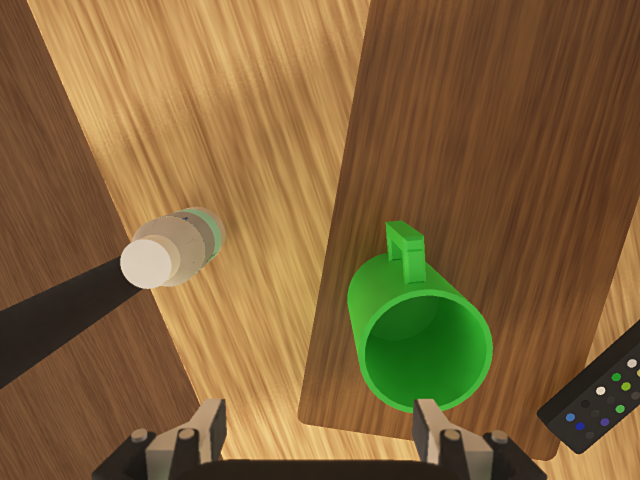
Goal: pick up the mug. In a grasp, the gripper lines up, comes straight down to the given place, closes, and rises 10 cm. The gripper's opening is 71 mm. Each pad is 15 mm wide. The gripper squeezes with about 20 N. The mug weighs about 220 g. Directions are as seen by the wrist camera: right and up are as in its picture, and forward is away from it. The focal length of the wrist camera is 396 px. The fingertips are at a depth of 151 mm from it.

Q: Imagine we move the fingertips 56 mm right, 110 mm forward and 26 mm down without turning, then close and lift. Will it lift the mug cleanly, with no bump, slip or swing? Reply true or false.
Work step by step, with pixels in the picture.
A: Open fingertips: (351, 382) and (458, 382)
Their height above the table: 66 mm
Way in: clear.
The fingers overlap it by 29 mm from their tips.
They meet a corner or a slope.
That's too steep for friction to hold.
Answer: false

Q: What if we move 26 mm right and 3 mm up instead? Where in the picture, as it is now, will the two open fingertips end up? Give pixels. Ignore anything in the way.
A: (293, 408) and (479, 409)

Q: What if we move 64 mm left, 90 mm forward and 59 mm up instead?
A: (156, 254) and (273, 254)

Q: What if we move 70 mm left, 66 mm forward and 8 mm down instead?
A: (127, 377) and (257, 377)

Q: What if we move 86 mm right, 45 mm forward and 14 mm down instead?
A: (421, 404) and (564, 405)

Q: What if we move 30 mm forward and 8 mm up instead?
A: (242, 368) and (397, 369)

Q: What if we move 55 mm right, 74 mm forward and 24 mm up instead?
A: (353, 317) and (478, 317)

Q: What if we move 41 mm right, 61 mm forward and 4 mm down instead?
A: (329, 374) and (462, 374)
